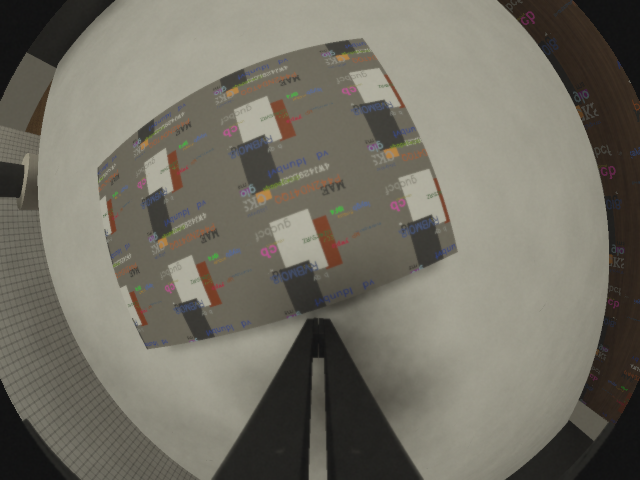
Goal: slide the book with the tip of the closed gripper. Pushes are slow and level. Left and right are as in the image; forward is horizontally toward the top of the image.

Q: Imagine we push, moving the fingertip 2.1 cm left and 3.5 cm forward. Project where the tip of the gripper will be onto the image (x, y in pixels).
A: (273, 261)

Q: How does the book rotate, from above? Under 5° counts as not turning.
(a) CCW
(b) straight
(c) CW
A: b
